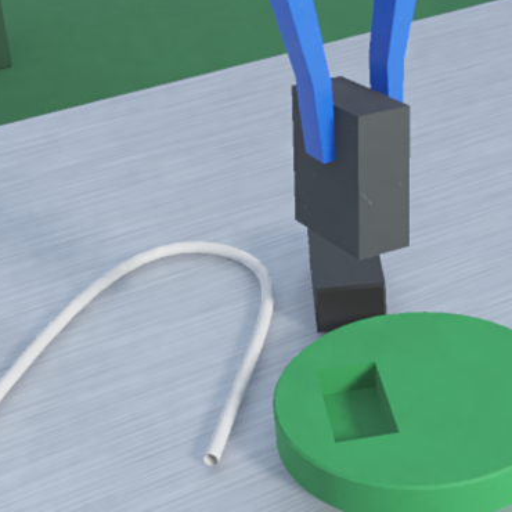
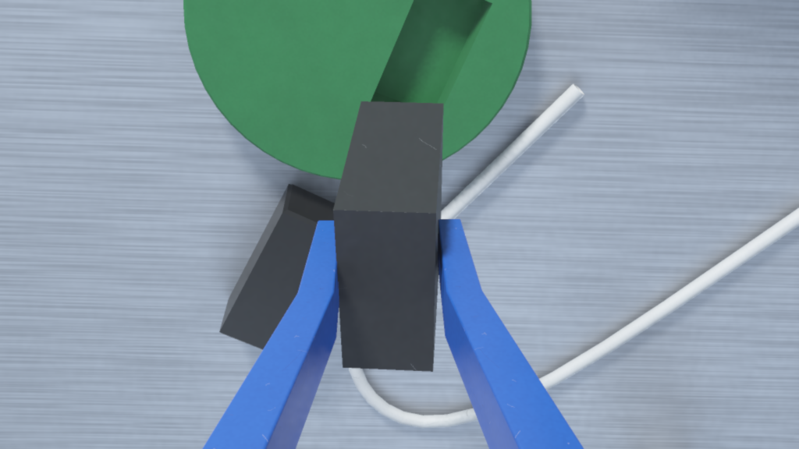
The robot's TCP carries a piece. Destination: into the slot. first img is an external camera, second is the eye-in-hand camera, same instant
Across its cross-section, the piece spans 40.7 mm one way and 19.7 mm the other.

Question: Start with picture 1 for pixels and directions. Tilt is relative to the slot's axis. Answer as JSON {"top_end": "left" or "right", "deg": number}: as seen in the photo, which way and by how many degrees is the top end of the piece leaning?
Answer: {"top_end": "right", "deg": 2}
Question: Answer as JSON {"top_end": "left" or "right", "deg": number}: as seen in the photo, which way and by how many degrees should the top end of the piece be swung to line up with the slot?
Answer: {"top_end": "left", "deg": 2}
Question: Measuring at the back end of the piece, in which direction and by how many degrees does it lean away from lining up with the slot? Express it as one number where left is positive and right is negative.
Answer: -2°
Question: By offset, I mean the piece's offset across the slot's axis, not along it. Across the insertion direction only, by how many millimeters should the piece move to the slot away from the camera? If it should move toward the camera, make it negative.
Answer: -15.2 mm
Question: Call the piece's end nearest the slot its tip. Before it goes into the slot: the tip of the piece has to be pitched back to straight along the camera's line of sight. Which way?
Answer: Away from the lens
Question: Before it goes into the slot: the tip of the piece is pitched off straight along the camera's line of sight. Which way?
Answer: Toward the lens
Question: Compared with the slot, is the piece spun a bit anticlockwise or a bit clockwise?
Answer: anticlockwise
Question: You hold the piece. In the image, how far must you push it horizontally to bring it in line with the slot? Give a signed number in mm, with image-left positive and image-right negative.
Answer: +1.6 mm
